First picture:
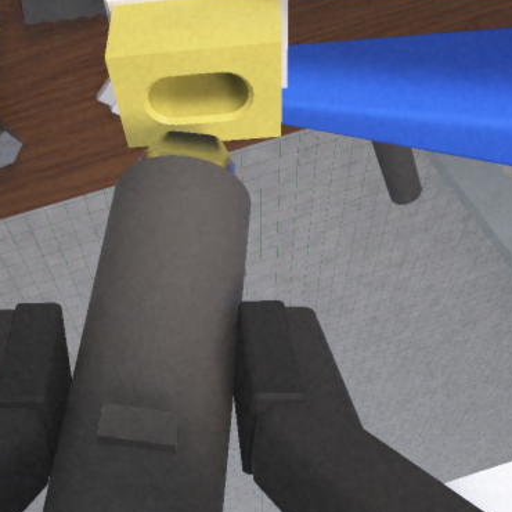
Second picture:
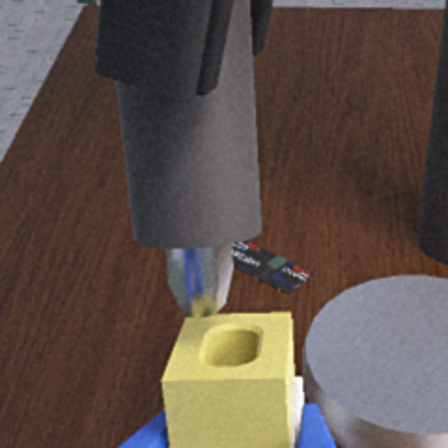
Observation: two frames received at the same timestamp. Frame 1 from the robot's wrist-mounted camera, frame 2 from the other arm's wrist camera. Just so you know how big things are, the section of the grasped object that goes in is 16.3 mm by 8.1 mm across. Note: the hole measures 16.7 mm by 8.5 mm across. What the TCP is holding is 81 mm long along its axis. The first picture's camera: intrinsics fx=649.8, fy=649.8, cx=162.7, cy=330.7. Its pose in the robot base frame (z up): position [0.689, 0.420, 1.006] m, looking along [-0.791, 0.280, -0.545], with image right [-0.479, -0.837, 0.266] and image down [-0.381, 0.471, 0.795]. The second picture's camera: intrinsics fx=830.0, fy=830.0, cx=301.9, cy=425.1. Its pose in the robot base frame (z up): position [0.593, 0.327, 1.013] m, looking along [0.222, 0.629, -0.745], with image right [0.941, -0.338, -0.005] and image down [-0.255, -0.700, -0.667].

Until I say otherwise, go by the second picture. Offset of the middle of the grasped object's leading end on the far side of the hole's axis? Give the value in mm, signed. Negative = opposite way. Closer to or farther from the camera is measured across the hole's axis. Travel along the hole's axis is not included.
2.0

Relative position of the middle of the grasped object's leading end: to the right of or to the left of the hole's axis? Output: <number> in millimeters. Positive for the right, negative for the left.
-4.0

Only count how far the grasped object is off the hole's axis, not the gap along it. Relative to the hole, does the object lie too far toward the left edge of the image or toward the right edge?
It lies too far toward the left edge.

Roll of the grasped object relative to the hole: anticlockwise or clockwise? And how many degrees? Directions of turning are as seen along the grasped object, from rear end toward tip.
clockwise, 9°

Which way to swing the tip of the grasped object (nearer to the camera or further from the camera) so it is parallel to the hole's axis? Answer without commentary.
further

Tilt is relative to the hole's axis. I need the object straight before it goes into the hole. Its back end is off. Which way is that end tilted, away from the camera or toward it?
Away from the camera.

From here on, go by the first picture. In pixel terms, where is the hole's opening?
(197, 99)

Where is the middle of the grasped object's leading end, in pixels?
(191, 144)

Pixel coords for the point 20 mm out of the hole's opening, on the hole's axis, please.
(193, 191)

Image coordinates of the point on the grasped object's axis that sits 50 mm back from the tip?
(147, 426)

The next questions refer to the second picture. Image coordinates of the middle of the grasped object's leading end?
(204, 308)

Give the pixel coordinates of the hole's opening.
(231, 343)

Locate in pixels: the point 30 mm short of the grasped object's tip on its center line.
(188, 113)

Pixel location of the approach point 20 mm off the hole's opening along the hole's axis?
(222, 224)

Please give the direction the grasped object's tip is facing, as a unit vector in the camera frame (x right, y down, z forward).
[0.03, 0.91, 0.41]

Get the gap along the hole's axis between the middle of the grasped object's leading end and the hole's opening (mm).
5.8 mm

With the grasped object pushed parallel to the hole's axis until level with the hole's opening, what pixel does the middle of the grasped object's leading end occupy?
(207, 341)

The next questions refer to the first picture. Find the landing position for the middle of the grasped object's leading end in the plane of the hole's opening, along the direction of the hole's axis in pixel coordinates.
(192, 119)
